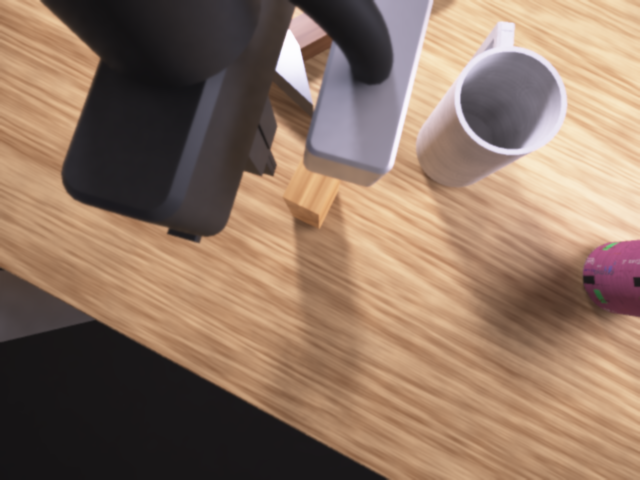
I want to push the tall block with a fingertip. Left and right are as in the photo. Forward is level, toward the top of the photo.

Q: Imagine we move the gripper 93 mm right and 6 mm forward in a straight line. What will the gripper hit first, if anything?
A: The tall block
